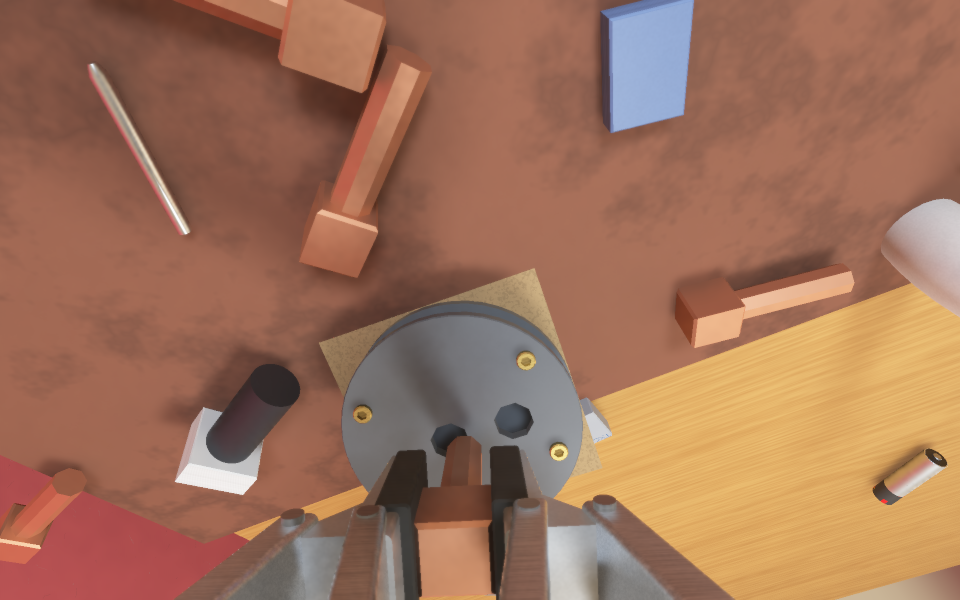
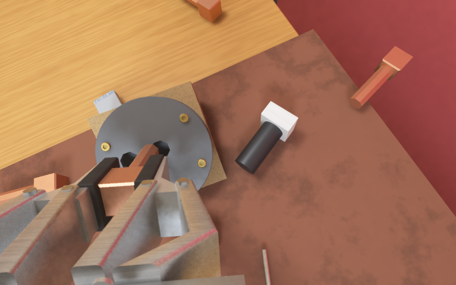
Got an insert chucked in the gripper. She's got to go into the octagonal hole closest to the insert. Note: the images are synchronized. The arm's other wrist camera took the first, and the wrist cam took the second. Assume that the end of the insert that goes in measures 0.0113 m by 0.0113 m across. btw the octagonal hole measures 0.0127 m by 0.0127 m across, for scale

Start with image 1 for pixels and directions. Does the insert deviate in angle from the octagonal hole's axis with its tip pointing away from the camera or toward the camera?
away
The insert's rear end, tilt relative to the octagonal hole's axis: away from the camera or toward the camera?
toward
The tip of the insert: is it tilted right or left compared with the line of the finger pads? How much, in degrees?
0°
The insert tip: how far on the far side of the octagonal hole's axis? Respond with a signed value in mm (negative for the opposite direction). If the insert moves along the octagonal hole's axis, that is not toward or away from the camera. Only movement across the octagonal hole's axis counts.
-1
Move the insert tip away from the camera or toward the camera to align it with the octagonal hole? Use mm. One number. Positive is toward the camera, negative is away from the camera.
-1
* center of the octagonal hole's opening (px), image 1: (450, 441)
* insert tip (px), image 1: (464, 452)
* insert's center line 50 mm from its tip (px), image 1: (457, 530)
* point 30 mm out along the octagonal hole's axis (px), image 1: (442, 493)
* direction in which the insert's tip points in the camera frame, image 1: [0.01, -0.09, 1.00]
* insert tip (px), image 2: (150, 151)
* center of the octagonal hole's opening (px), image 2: (160, 149)
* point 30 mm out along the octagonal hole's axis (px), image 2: (151, 159)
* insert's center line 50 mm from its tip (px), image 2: (128, 187)
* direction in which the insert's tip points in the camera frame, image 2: [-0.07, -0.32, 0.94]
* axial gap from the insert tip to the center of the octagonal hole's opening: 7 mm
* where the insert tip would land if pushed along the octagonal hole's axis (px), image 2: (152, 149)
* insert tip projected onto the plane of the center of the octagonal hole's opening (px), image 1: (465, 441)
